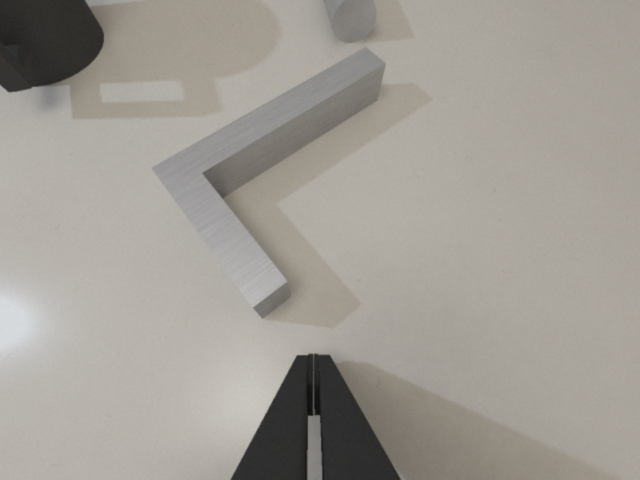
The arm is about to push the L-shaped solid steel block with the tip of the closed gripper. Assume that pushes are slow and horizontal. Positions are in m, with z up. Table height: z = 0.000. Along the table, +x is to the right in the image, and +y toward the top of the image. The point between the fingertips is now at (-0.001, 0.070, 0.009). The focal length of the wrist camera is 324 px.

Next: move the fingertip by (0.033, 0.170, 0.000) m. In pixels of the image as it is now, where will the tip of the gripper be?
(369, 71)

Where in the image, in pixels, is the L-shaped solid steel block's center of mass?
(267, 163)

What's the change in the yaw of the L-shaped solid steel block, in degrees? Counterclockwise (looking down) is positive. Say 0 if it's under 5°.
10

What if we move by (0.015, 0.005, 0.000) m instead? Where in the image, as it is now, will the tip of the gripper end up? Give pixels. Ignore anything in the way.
(349, 353)
